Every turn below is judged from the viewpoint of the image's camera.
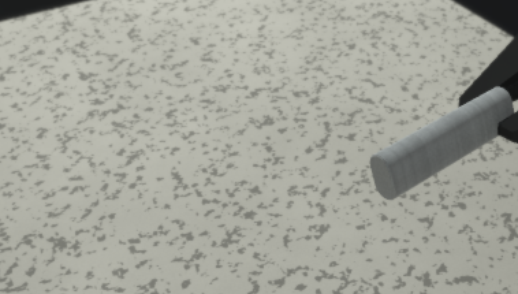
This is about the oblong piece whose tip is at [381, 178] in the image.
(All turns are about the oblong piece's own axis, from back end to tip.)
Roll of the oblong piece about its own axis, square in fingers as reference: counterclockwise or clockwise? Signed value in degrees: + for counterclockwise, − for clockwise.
+18

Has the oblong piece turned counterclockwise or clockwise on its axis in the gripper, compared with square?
Counterclockwise
